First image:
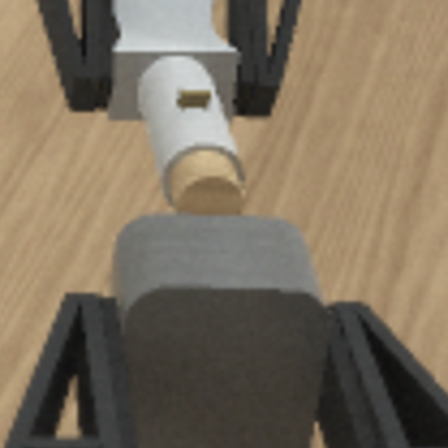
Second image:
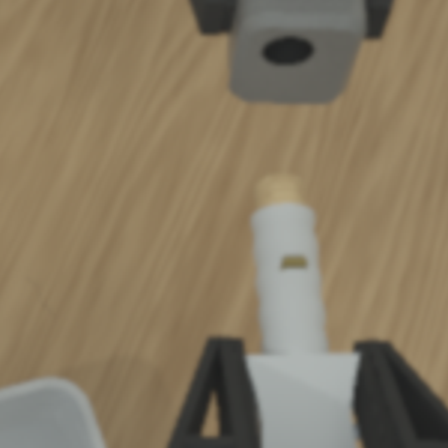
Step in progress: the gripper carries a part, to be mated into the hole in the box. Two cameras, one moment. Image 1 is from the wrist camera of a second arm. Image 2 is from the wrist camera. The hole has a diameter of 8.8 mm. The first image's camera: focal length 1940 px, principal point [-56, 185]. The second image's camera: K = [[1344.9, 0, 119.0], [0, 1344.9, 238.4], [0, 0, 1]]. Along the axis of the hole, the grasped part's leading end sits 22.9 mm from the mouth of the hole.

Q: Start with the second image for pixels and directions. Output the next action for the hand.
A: Swing the part's tail end 2° to the left, pivoting on its tip. Move the part 2.6 mm to the right and 4.3 mm toward the viewer. Then push it straight in.
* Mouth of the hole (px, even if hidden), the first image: [223, 273]
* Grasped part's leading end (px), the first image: [210, 205]
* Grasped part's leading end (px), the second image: [279, 185]
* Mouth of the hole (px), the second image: [287, 51]
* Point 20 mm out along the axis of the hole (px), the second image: [293, 155]
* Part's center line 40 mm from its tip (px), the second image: [301, 422]
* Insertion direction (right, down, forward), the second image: [0.01, -0.90, 0.44]
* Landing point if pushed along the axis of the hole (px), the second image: [273, 66]
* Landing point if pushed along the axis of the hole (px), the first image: [235, 310]
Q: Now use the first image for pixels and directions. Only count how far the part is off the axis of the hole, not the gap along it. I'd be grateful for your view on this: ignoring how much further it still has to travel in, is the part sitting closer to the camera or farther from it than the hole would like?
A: farther
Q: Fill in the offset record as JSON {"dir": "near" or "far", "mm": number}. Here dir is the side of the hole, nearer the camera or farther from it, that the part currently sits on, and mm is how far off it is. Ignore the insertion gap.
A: {"dir": "far", "mm": 5.0}
